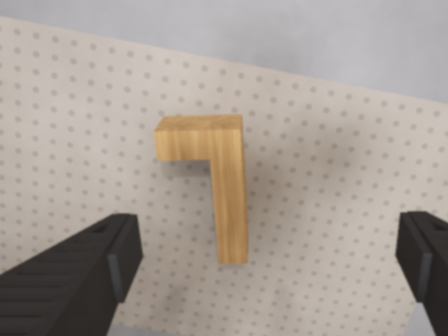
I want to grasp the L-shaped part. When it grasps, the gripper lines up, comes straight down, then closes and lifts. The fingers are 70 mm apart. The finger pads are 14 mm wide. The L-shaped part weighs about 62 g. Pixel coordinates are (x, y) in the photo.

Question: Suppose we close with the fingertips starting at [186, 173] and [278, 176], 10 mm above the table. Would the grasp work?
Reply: Yes.
